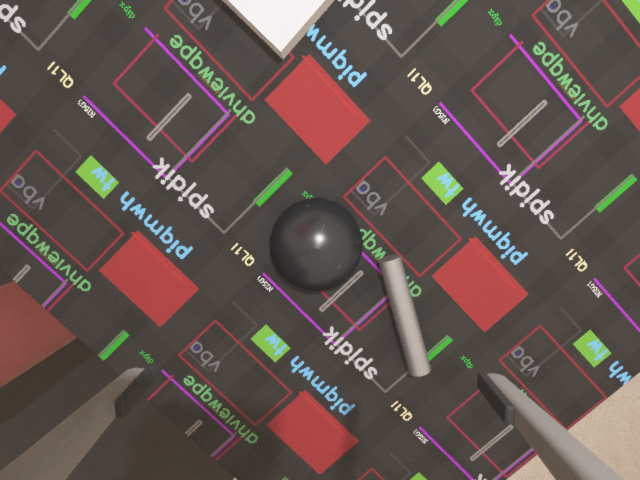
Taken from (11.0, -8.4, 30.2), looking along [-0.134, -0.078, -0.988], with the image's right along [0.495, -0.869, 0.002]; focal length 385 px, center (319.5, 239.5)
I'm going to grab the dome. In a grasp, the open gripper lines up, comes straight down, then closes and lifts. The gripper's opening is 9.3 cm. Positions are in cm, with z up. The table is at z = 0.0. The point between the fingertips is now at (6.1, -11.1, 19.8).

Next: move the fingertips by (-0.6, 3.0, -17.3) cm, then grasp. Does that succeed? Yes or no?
No

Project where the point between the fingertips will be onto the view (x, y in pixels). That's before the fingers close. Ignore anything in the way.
(278, 244)

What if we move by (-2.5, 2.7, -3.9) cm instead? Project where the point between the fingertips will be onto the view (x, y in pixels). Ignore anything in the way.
(224, 346)

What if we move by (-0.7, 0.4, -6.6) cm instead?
(301, 313)
